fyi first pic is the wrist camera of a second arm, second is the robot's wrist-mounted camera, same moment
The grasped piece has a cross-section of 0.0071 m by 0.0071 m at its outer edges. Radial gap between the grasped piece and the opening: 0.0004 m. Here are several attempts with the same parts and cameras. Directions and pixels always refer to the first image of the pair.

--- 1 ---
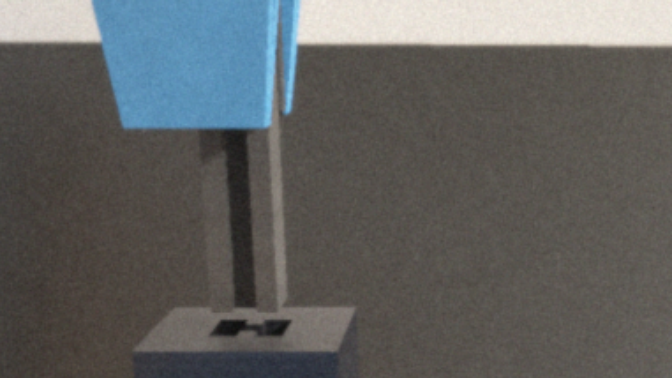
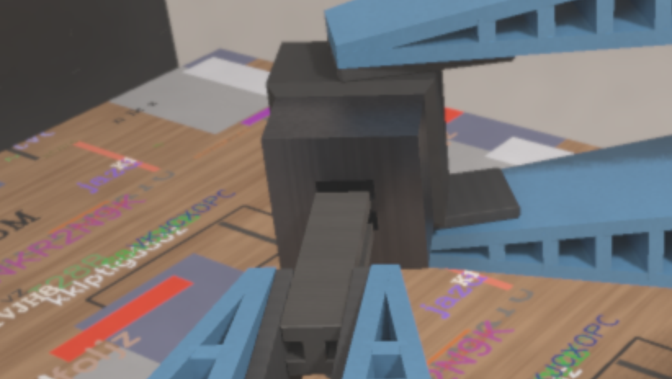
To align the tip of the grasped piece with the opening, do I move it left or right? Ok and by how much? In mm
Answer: 0 mm

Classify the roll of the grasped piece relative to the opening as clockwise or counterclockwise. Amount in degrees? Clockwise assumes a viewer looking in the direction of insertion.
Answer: 0°

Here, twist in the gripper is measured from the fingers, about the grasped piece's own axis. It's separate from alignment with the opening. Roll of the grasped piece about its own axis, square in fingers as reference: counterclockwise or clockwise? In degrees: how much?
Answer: 0°

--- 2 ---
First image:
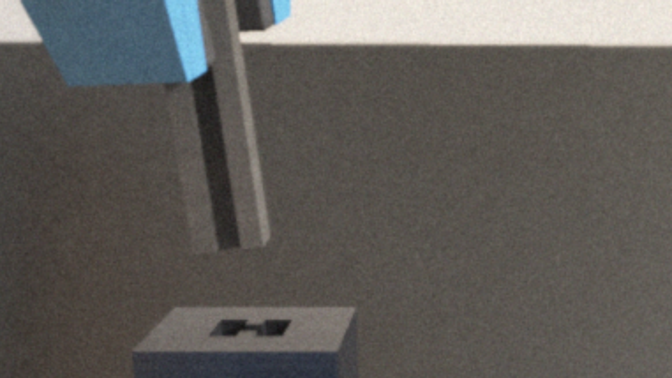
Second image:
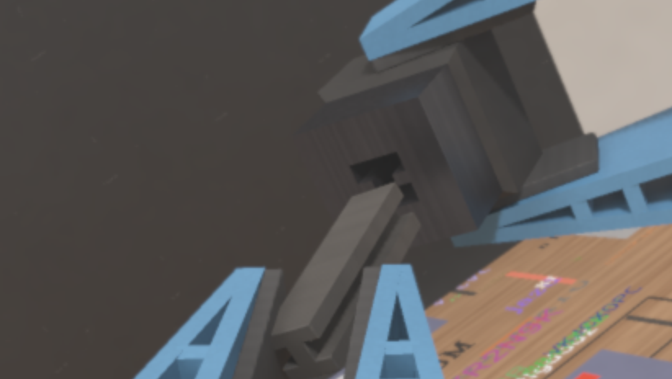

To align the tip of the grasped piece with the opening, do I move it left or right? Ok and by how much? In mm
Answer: Right, 1 mm

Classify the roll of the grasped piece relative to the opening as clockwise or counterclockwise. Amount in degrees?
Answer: Counterclockwise, 3°

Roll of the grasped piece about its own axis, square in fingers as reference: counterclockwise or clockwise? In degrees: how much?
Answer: Counterclockwise, 26°

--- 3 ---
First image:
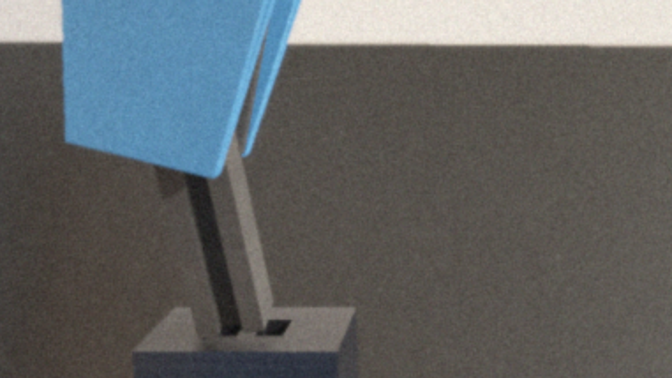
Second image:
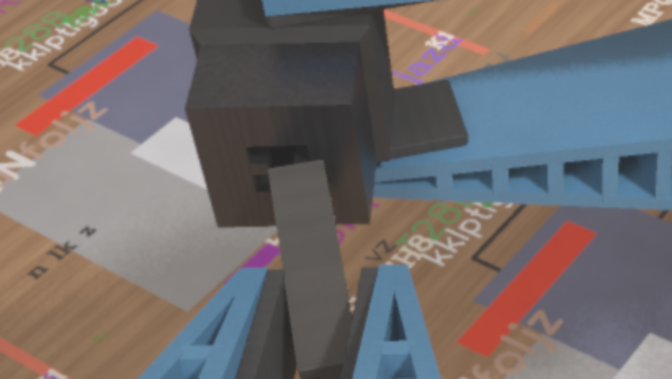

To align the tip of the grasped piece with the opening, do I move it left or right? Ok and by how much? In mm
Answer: Right, 1 mm

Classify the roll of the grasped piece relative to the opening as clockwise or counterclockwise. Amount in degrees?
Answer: 0°

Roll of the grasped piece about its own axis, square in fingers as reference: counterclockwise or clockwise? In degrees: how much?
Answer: Clockwise, 1°

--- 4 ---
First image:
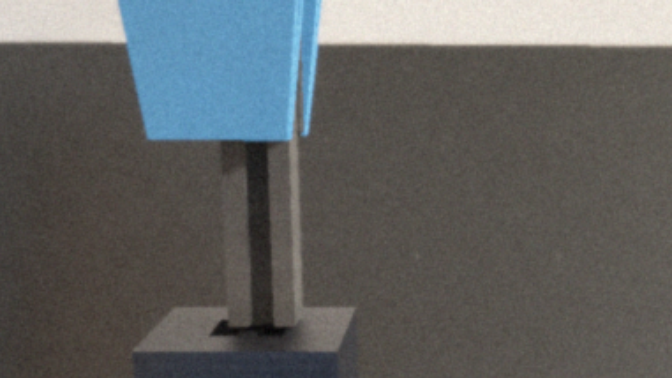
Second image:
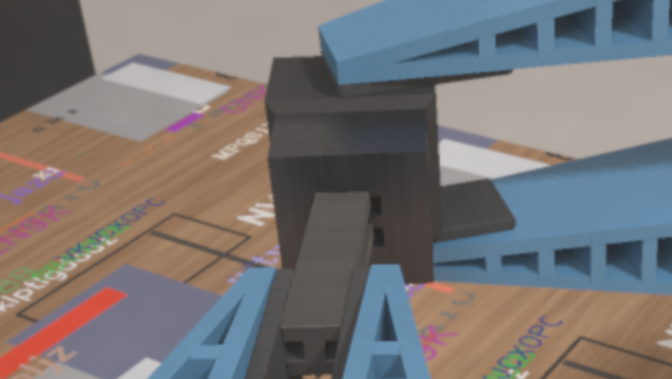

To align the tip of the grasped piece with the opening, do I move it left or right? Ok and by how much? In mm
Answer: Left, 2 mm

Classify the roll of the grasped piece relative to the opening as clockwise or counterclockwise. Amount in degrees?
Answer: Counterclockwise, 1°

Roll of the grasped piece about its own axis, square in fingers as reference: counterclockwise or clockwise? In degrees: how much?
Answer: 0°

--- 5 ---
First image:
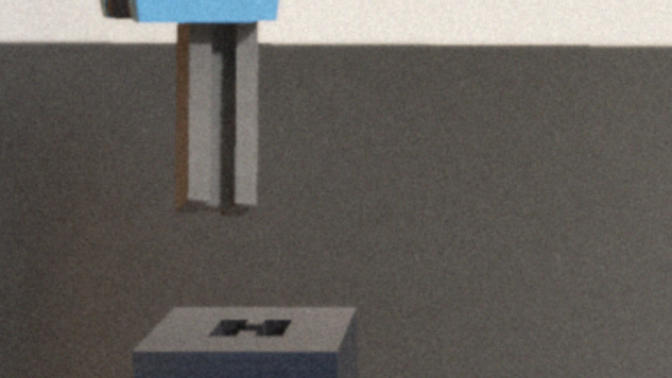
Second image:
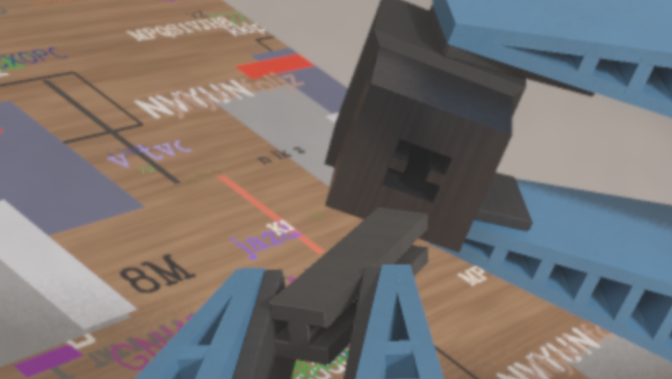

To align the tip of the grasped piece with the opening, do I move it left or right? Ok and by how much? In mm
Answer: Right, 3 mm

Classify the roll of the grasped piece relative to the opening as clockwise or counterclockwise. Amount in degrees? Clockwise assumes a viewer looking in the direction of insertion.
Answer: Counterclockwise, 23°

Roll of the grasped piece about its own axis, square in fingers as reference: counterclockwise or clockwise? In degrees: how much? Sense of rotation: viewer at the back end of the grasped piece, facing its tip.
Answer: Clockwise, 2°

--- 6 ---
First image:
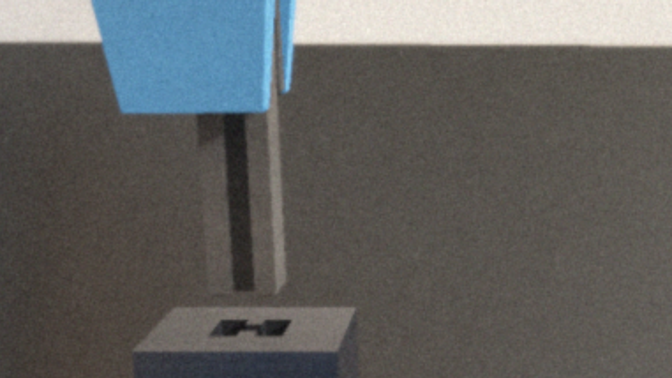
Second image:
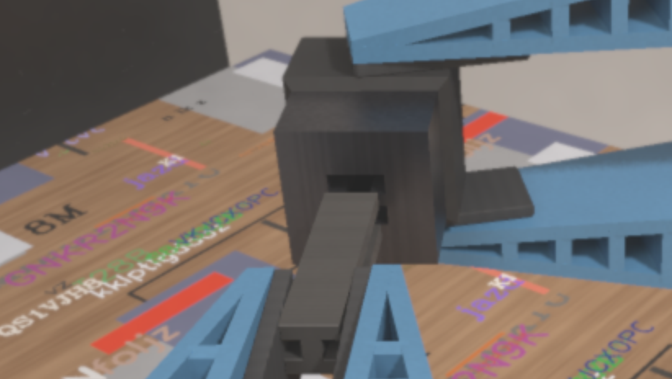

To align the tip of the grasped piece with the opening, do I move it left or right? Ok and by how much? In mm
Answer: 0 mm

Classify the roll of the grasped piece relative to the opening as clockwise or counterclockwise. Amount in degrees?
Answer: 0°

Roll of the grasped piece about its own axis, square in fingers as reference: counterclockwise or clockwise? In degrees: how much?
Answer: 0°
